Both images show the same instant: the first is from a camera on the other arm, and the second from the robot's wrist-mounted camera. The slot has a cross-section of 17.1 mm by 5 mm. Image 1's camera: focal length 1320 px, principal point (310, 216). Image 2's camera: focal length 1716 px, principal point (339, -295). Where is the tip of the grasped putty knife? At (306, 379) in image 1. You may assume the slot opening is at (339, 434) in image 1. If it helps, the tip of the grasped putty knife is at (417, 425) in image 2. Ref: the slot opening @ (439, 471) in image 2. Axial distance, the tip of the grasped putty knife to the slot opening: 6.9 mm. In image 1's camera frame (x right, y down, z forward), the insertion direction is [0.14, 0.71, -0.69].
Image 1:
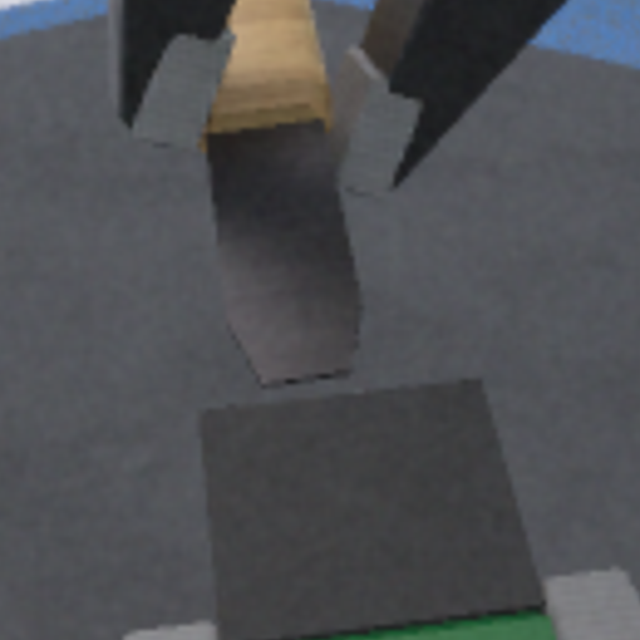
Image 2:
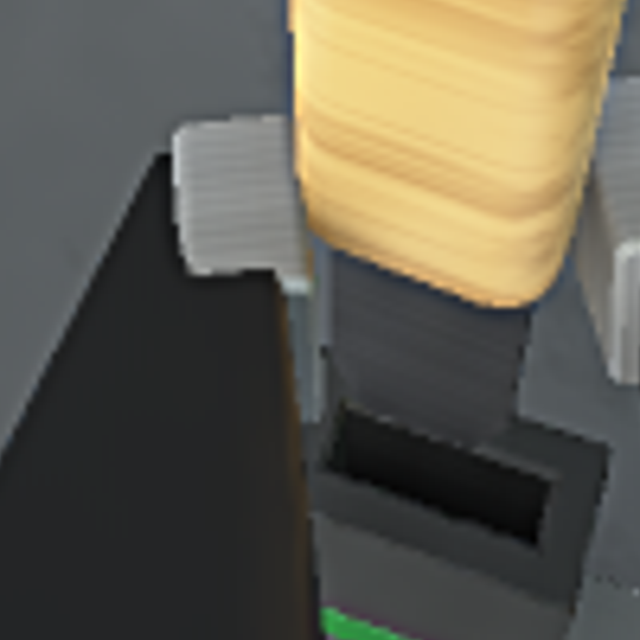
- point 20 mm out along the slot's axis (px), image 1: (310, 272)
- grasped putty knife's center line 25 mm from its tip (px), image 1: (275, 194)
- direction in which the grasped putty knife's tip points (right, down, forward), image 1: [0.14, 0.71, -0.69]
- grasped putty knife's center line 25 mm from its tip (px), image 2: (430, 284)
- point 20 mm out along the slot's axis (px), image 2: (451, 370)
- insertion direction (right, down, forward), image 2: [0.00, 0.68, 0.73]
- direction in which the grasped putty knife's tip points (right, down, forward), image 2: [0.00, 0.68, 0.74]
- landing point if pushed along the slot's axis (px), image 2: (414, 458)
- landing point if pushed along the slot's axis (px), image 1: (316, 439)
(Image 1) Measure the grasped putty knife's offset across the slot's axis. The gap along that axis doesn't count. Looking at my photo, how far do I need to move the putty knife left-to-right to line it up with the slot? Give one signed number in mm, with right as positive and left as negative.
+2 mm
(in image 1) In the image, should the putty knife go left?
No
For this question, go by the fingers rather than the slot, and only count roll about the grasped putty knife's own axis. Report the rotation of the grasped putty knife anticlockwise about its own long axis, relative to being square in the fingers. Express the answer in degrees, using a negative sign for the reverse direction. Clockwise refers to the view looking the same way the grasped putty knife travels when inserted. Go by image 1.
-29
